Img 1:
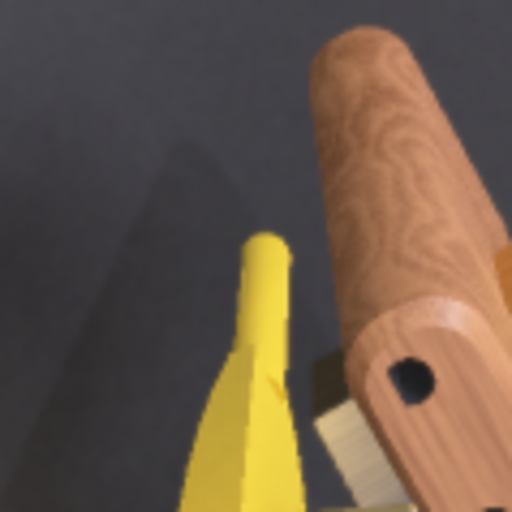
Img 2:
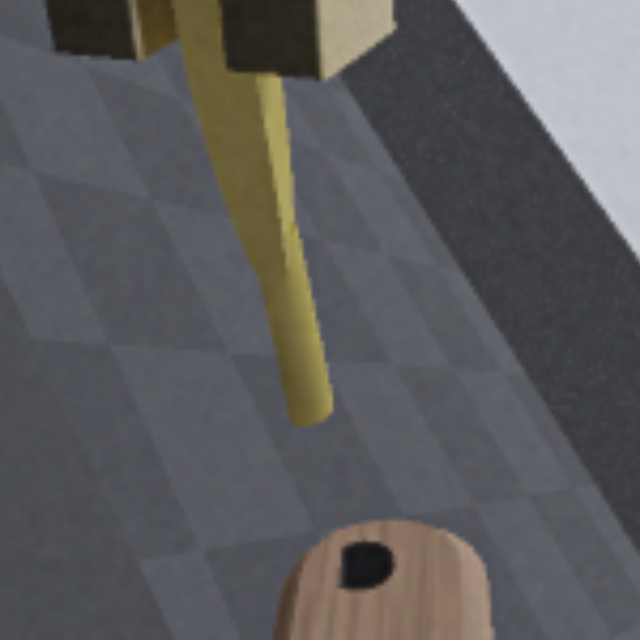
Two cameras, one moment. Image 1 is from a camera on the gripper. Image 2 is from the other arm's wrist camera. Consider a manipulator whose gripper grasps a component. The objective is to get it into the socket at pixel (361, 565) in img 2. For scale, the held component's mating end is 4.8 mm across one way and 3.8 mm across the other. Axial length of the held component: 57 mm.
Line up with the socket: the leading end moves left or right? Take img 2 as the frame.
right
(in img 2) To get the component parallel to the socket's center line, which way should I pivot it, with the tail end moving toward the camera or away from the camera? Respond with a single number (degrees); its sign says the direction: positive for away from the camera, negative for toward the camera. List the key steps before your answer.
Leading end at (308, 411)
30 mm back along its center line: (244, 110)
If it were straight, that would be at (273, 108)
The difference has a component of 2.5 px away from the camera
At about 4.36 px/mm, that's 2.5 / 4.36 = 0.6 mm
Its tail end leans asin(0.6 / 30) = 1° that way, so its leading end points toward the camera
=> -1
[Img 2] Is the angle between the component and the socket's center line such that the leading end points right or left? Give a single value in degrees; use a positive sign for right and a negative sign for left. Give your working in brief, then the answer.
Leading end at (308, 411)
30 mm back along its center line: (244, 110)
If it were straight, that would be at (273, 108)
The difference has a component of 29.4 px left
At about 11.75 px/mm, that's 29.4 / 11.75 = 2.5 mm
Its tail end leans asin(2.5 / 30) = 5° that way, so its leading end points right
=> +5
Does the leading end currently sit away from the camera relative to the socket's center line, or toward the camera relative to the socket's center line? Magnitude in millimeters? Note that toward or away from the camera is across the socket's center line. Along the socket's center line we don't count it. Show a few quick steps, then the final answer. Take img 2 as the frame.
Img 2: leading end at (308, 411), socket at (361, 565)
Img 1: leading end at (265, 254), socket at (409, 382)
Let g be the gap along the axis, d the offset away from img 2's camera, and s the offset to the right in img 2
s ≈ -3.0 mm
In img 2 it looks 13.4 mm out along the axis: 0.76 g + 0.65 d + 0.01 s = 13.4
In img 1 it looks -12.9 mm out along the axis: 0.63 g - 0.7 d - 0.35 s = -12.9
Solving: g = 0.4 mm, d = 20.2 mm
=> away, 20.2 mm
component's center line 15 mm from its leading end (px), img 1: (257, 367)
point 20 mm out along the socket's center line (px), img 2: (336, 337)
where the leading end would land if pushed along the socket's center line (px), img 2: (308, 413)
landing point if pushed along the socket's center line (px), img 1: (265, 253)
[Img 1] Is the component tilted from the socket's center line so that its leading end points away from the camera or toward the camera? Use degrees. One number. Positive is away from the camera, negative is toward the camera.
-1
